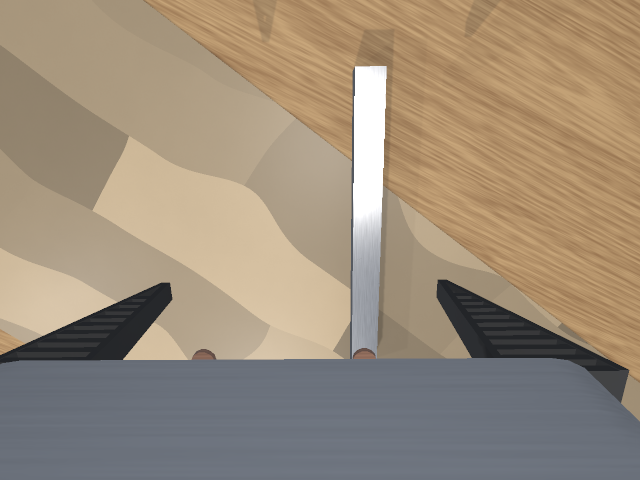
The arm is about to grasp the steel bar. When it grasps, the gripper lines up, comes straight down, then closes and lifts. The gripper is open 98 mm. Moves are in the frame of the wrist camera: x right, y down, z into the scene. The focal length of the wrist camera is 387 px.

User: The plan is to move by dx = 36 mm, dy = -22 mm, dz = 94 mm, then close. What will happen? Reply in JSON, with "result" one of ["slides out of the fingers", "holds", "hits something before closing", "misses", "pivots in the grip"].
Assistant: {"result": "holds"}
